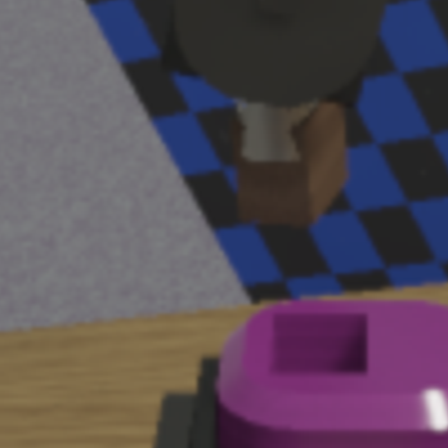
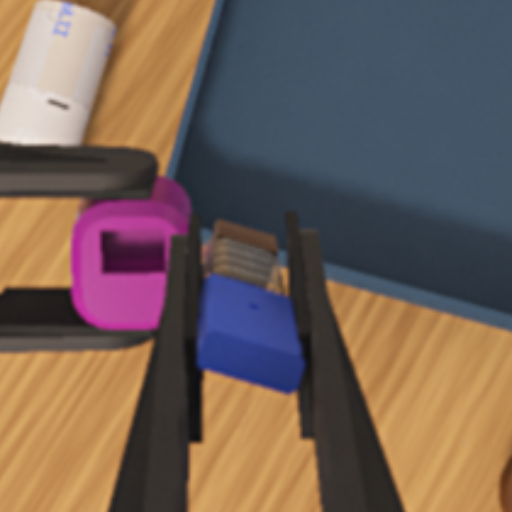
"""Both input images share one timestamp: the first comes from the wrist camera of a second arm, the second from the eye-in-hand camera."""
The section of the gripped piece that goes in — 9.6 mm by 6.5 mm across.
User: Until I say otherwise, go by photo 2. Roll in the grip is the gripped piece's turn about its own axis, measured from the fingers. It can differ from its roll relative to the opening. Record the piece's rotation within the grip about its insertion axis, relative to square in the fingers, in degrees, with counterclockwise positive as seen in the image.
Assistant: -19°
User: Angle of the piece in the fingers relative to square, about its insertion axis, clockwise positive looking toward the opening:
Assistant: +19°
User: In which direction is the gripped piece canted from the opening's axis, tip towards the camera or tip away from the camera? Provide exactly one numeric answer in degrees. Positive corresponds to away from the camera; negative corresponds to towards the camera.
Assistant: 4
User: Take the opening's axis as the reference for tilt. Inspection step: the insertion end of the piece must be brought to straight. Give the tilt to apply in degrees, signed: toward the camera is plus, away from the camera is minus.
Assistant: 4°
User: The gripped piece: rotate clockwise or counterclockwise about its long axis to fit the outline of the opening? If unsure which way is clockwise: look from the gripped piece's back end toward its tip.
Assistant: Counterclockwise
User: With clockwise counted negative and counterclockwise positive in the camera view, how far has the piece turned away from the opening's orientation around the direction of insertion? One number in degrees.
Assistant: -18°
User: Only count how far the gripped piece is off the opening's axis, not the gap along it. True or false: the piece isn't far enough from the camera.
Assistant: True
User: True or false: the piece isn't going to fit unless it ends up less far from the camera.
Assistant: False
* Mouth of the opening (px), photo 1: [319, 342]
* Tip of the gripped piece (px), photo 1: [295, 201]
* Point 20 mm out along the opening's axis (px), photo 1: [318, 102]
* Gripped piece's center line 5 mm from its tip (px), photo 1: [290, 147]
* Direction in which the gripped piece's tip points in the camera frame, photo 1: [0.08, 0.96, 0.27]
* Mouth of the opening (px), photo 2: [133, 251]
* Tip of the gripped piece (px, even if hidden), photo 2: [240, 246]
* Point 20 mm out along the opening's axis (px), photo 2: [127, 302]
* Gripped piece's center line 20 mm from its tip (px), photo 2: [243, 286]
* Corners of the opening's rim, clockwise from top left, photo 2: [100, 230], [165, 229], [165, 273], [101, 274]
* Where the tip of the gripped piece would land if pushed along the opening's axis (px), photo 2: [238, 235]
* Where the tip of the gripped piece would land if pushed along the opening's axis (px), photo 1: [295, 251]
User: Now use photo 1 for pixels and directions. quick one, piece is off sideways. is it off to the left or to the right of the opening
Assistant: to the left
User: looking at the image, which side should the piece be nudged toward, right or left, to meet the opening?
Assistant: right
